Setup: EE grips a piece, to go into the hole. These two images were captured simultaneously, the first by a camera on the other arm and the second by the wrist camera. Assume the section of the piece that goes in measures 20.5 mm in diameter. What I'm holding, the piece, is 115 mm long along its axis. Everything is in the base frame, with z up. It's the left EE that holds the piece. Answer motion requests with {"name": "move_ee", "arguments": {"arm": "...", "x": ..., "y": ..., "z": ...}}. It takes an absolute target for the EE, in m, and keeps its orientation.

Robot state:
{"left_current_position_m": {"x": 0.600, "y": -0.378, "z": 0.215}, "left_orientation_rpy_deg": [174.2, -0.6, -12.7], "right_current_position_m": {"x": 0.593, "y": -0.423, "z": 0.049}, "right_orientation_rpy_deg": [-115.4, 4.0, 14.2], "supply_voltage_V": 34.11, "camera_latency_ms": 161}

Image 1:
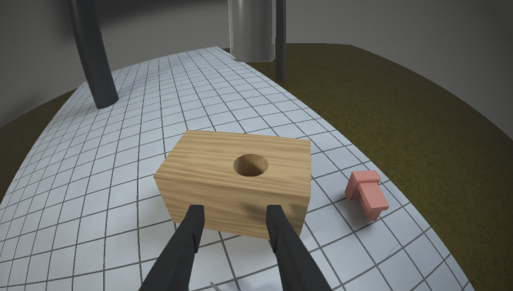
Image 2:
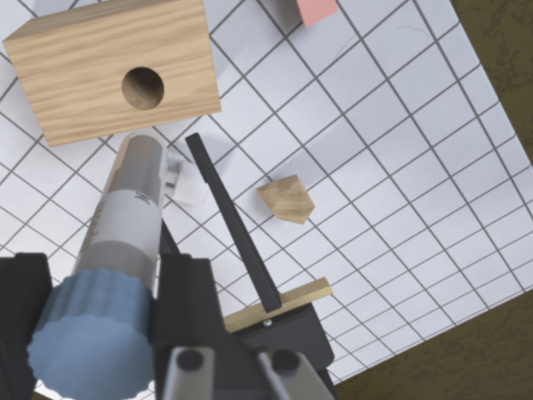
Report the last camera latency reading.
161 ms
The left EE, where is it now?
{"x": 0.600, "y": -0.378, "z": 0.215}
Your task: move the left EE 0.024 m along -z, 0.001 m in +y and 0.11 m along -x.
{"name": "move_ee", "arguments": {"arm": "left", "x": 0.490, "y": -0.377, "z": 0.191}}
